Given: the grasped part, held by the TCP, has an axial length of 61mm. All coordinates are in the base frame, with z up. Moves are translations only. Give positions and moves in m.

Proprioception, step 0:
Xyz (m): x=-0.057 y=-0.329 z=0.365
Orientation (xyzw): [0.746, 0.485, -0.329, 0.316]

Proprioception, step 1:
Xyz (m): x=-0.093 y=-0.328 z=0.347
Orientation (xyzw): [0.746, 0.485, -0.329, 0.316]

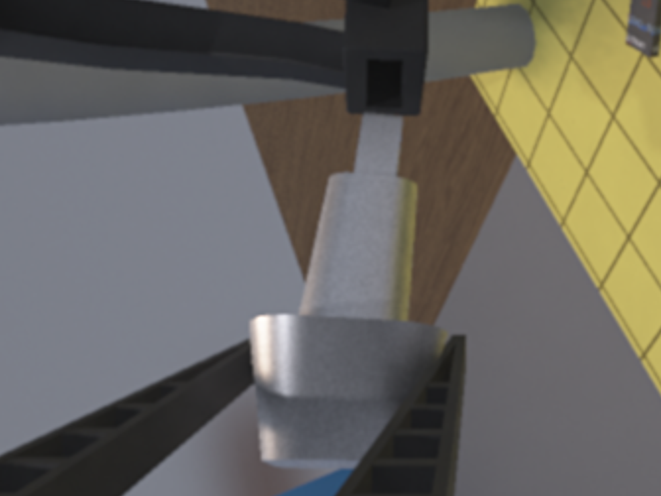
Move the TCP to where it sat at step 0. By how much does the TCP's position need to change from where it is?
x=0.036 y=-0.001 z=0.018
